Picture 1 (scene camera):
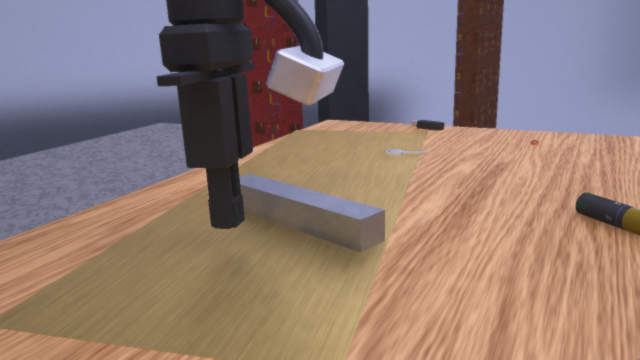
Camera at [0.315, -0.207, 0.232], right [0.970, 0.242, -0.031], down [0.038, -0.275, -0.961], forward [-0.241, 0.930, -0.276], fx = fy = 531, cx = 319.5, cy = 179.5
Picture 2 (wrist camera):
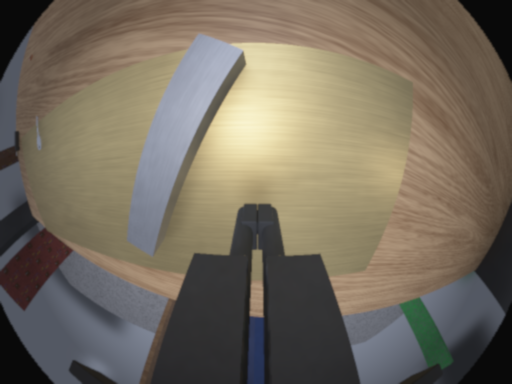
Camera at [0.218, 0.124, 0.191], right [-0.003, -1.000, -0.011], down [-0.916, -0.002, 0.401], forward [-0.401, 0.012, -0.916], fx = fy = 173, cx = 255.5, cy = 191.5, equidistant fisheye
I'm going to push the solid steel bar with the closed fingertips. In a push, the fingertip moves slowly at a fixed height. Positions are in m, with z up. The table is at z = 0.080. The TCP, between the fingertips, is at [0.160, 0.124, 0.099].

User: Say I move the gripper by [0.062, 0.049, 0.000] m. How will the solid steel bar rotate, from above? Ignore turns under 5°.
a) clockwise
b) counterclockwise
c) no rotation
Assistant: b

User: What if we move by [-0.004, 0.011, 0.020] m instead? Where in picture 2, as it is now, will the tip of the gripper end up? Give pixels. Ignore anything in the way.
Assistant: [236, 241]

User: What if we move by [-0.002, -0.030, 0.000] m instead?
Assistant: [303, 218]

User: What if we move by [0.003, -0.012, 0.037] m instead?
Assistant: [284, 255]
